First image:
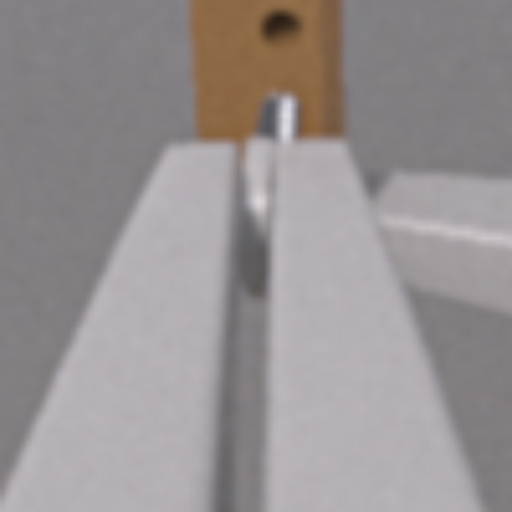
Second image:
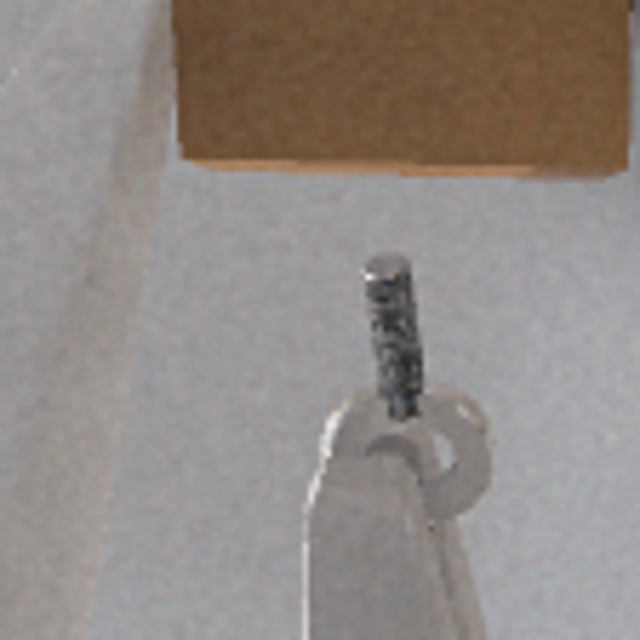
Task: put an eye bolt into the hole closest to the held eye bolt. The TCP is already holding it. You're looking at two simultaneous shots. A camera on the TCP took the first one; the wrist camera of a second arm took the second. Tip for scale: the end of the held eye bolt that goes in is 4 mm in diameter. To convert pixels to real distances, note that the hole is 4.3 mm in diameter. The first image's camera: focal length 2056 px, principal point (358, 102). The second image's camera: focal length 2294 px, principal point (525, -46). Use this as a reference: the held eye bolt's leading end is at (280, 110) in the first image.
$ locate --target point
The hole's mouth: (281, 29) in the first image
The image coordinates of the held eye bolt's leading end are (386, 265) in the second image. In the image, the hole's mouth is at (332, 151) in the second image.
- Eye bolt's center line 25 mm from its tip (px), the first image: (257, 255)
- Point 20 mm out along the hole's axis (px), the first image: (276, 114)
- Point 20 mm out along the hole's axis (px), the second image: (340, 364)
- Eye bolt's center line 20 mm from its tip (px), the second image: (413, 461)
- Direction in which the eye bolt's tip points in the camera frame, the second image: [-0.09, -0.90, -0.43]
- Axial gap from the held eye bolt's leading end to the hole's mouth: 10 mm
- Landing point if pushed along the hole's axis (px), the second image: (383, 152)
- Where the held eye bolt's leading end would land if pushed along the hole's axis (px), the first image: (282, 66)
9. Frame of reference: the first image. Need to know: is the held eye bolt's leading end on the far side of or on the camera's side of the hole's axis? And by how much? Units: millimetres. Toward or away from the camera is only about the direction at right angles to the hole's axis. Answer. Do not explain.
Far side, 4 mm
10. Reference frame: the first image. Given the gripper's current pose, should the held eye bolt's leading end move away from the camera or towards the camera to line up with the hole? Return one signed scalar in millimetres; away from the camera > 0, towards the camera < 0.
-4
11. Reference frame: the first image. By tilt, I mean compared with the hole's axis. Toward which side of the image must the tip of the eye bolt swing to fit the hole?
Left
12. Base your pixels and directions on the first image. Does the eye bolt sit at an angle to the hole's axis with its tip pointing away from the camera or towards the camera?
Towards
